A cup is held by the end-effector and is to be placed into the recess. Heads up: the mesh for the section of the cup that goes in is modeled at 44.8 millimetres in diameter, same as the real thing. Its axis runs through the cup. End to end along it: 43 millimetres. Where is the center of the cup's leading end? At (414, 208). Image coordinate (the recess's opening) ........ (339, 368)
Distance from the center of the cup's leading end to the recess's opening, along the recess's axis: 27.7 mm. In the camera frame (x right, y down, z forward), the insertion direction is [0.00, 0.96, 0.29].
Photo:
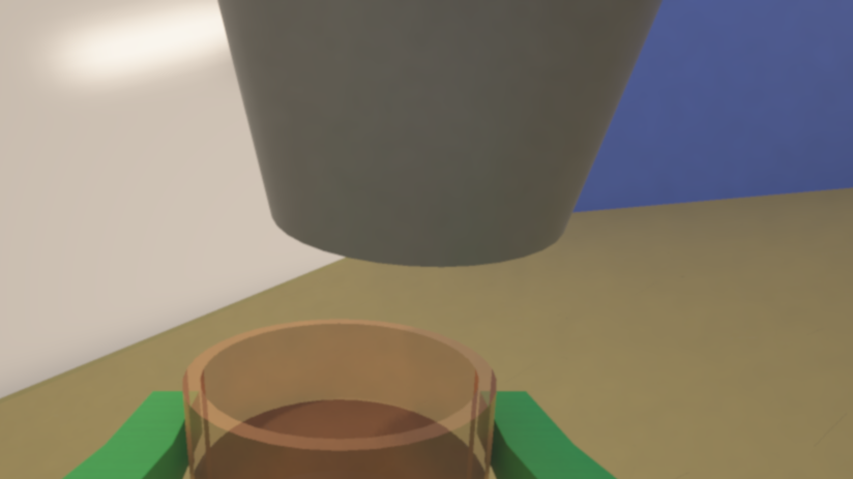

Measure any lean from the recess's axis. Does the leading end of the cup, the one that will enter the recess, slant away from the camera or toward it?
away

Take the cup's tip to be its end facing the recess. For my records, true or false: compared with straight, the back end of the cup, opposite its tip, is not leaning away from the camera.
True

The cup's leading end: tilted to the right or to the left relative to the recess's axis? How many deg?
Left, 1.2°

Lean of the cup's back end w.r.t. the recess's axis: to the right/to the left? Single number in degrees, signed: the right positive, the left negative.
1.2

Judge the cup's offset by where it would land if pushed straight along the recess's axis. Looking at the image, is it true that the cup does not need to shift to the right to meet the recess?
Yes
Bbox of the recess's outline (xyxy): [201, 323, 478, 438]
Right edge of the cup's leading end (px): (559, 212)
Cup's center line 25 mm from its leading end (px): (426, 34)
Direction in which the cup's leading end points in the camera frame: [-0.01, 0.89, 0.46]
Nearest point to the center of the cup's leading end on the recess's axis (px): (339, 207)
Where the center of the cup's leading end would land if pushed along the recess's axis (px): (408, 370)
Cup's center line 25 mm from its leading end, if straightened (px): (420, 35)
